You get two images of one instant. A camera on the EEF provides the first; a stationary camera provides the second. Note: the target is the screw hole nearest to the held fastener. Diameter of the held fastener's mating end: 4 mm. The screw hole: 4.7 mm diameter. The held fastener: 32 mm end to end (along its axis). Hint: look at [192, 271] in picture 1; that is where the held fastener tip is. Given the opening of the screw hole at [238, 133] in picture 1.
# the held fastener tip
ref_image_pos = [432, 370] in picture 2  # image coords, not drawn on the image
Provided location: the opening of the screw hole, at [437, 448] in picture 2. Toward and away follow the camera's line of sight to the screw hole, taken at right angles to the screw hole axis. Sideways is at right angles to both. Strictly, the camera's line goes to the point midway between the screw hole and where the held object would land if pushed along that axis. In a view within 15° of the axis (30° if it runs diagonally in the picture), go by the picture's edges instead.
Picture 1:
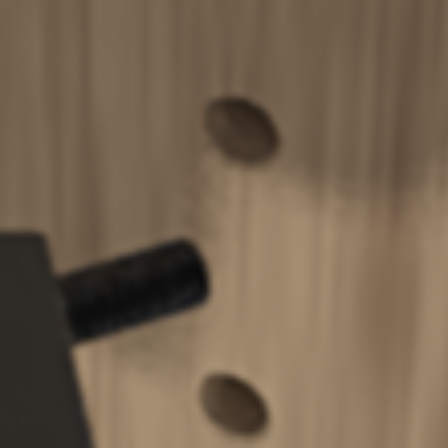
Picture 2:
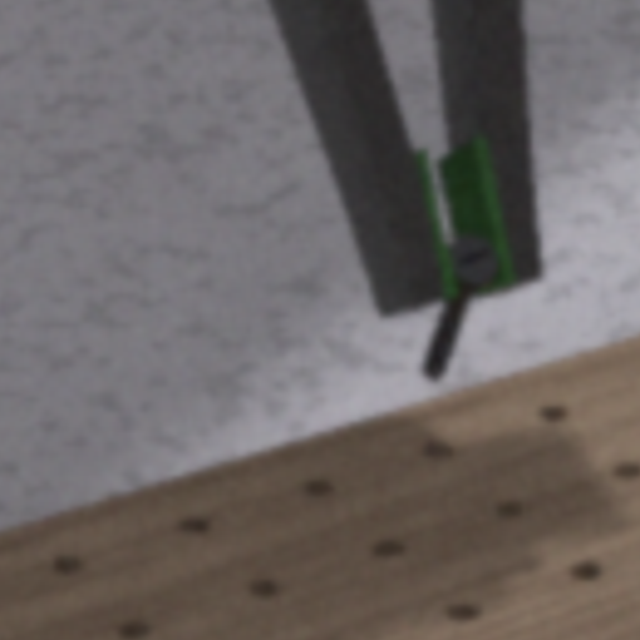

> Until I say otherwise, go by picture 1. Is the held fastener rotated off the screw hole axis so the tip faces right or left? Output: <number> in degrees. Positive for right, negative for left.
33
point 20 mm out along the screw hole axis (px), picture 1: [105, 342]
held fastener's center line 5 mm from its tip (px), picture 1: [117, 295]
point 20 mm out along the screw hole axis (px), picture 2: [435, 328]
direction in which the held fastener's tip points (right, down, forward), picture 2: [-0.18, 0.34, 0.92]
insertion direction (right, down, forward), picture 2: [0.02, 0.79, 0.62]
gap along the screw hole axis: 12.1 mm
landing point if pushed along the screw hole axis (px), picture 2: [434, 442]
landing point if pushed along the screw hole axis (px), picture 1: [267, 149]
